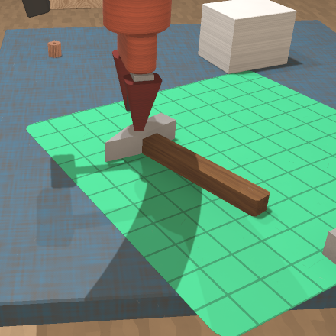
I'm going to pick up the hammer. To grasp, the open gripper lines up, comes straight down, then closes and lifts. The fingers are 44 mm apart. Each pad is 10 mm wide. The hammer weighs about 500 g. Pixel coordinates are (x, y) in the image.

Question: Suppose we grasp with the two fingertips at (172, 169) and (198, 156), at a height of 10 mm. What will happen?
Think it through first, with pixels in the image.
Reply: Way in: clear.
The fingers overlap it by 10 mm from their tips.
Width at the pads: 23 mm
Once gripped, the pads press on it head-on.
Weight: about 500 g
Center of mass: (149, 138), 64 mm horizontally from the middle of where it's gripped
That's more twist than the pads can resist.
Answer: It swings in the fingers, since they grip too far from its center of mass.
